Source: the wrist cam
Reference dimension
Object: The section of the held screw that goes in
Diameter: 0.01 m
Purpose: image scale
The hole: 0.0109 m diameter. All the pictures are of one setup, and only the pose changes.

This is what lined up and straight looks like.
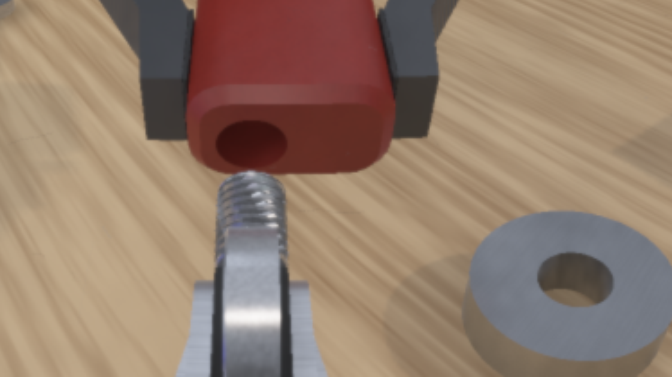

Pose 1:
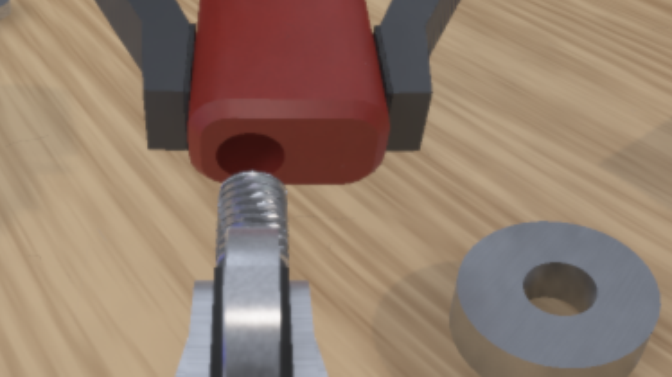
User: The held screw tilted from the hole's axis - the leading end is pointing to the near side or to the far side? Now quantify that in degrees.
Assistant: 0°
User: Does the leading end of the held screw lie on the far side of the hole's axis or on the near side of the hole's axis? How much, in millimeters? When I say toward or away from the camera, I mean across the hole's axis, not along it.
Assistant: near side, 4.6 mm
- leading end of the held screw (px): (252, 192)

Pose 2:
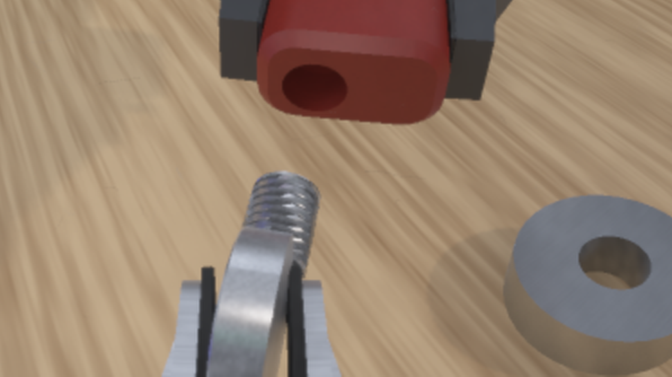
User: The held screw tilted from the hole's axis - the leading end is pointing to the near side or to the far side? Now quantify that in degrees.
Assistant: 0°
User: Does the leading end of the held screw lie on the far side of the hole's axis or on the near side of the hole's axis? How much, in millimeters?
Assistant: near side, 1.3 mm
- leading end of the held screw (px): (286, 191)

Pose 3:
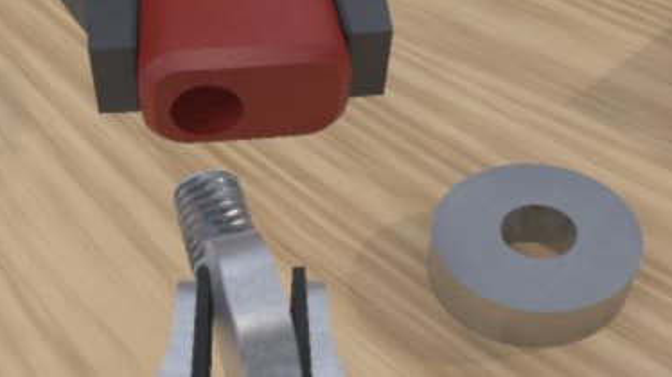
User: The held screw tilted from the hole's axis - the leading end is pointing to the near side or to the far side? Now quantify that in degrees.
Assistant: near side, 3°
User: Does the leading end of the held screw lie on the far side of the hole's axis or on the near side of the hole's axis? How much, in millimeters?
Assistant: far side, 4.0 mm
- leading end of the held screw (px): (206, 189)

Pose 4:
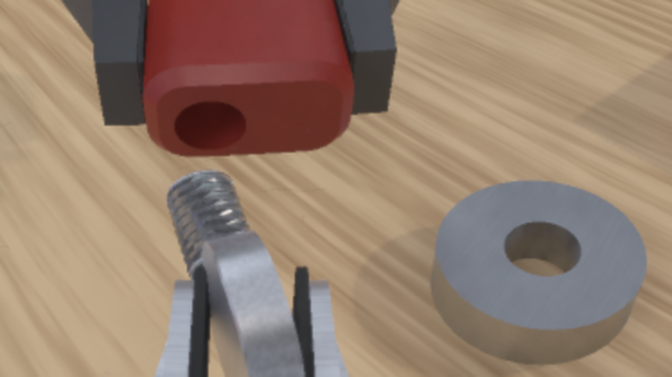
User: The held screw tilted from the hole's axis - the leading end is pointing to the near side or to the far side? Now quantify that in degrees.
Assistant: near side, 5°
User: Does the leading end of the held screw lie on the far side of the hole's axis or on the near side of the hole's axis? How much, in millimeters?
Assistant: far side, 1.2 mm
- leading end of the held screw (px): (198, 189)

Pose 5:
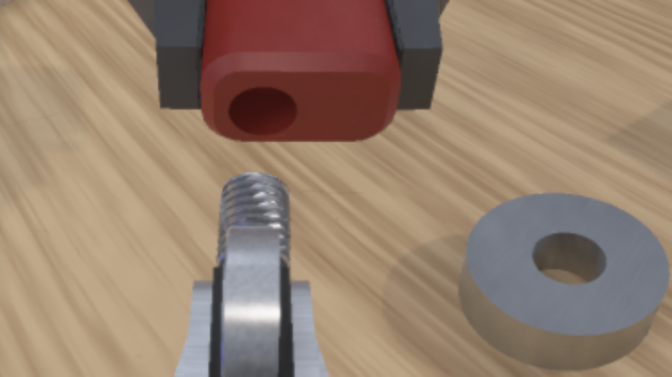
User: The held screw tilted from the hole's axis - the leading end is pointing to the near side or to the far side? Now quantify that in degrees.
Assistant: far side, 1°
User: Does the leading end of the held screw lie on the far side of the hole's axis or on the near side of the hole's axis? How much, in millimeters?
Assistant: far side, 0.6 mm
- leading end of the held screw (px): (255, 192)
